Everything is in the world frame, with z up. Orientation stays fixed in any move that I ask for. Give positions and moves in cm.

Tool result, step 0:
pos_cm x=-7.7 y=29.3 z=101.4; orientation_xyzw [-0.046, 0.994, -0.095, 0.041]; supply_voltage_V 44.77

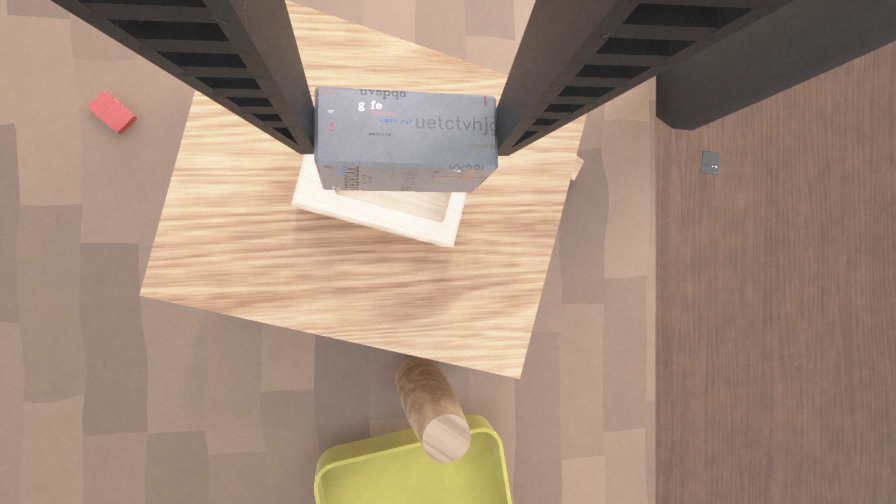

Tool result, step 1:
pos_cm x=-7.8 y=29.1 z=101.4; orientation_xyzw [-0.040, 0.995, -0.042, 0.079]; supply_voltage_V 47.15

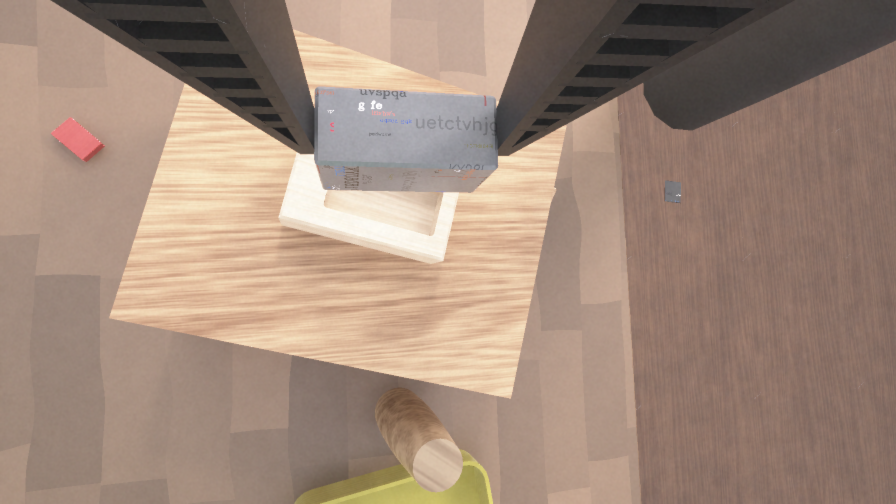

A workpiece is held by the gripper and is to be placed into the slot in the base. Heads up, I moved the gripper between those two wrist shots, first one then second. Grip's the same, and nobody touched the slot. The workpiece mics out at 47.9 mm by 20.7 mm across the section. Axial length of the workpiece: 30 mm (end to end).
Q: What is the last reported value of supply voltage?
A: 47.15 V
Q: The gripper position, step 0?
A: x=-7.7 y=29.3 z=101.4
